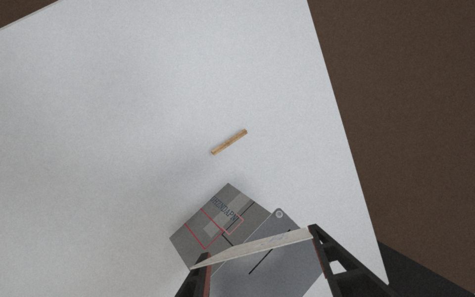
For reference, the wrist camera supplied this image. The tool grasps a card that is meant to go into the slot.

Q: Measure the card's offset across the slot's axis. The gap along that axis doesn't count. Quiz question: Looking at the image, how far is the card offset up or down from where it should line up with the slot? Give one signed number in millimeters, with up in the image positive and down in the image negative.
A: +5.4 mm
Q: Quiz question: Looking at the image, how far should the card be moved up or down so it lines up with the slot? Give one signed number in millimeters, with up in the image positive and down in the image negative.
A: -5.4 mm
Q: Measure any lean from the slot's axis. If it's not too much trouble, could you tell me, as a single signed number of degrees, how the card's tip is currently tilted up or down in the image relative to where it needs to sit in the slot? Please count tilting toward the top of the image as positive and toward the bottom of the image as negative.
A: +10°
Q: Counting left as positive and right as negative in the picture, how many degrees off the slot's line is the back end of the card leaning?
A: 10°
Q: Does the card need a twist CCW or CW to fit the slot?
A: It needs a 31° twist CCW.
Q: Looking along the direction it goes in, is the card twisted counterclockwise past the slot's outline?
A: No.
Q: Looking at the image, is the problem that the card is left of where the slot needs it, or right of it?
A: It's left of it.
